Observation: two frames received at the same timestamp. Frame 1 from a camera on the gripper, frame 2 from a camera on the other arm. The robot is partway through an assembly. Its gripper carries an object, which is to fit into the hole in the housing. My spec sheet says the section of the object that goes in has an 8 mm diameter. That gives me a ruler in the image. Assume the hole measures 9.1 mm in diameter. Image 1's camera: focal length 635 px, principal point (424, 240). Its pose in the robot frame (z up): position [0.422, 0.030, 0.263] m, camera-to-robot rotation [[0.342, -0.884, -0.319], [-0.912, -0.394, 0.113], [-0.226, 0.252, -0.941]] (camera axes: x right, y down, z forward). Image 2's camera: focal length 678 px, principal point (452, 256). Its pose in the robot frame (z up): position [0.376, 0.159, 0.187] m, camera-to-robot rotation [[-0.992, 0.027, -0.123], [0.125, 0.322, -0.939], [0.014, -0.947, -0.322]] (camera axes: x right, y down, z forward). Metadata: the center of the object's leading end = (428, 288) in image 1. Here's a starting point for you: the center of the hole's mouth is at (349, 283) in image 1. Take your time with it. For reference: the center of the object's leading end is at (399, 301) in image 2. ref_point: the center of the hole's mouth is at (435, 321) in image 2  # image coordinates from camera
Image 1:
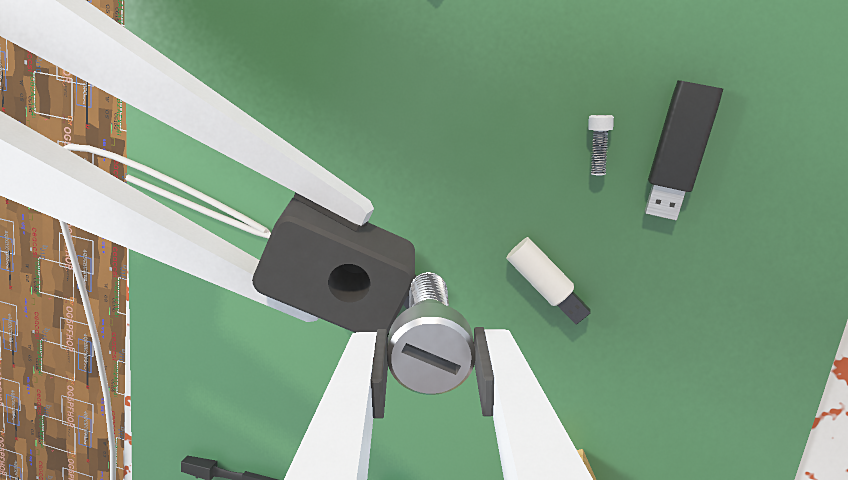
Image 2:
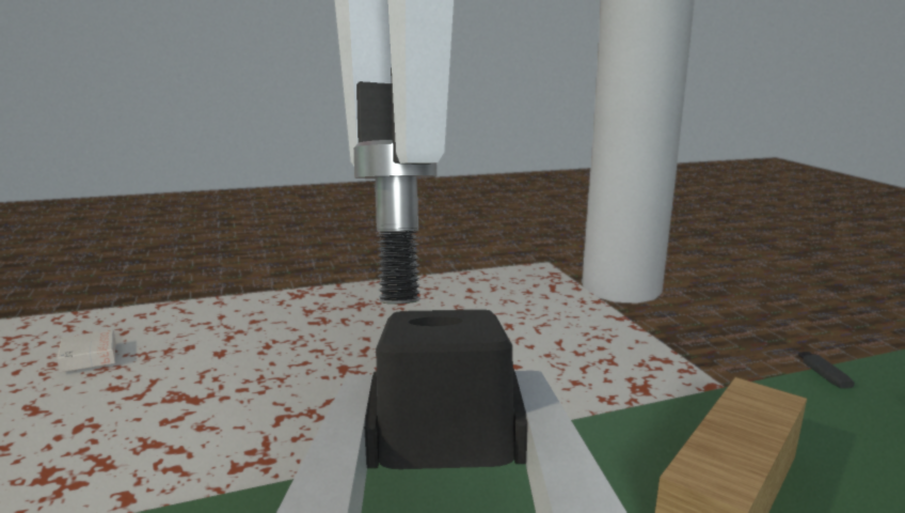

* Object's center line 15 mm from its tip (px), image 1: (429, 320)
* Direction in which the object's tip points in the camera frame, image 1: [-0.01, -0.34, 0.94]
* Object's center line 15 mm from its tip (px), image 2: (397, 221)
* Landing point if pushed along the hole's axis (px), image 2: (399, 307)
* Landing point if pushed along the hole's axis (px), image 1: (428, 286)

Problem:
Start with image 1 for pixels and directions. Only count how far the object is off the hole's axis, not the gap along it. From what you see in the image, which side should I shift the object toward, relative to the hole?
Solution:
The left

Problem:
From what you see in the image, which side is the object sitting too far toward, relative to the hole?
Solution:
The right

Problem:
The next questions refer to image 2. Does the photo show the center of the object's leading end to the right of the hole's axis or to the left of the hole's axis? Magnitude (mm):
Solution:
6.2 mm left

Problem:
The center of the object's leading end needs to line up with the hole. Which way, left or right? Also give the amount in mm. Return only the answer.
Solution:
6.2 mm right
